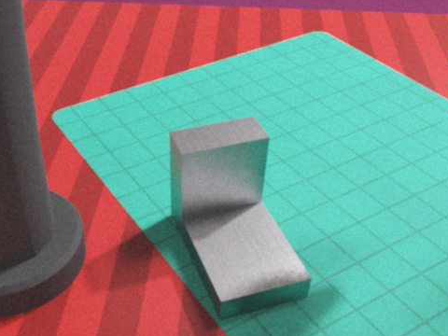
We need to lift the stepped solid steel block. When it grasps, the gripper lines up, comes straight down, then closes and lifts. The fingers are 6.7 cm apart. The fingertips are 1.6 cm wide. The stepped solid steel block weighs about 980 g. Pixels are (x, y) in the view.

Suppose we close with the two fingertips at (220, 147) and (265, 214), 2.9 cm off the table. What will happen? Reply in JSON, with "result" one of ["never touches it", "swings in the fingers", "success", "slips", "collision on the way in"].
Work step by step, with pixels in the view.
Way in: clear.
The fingers overlap it by 3.4 cm from their tips.
Width at the pads: 2.2 cm
Once gripped, the pads press on it head-on.
Weight: about 980 g
Center of mass: (227, 210), 2.4 cm horizontally from the middle of where it's gripped
The pads can hold that.
Answer: {"result": "success"}
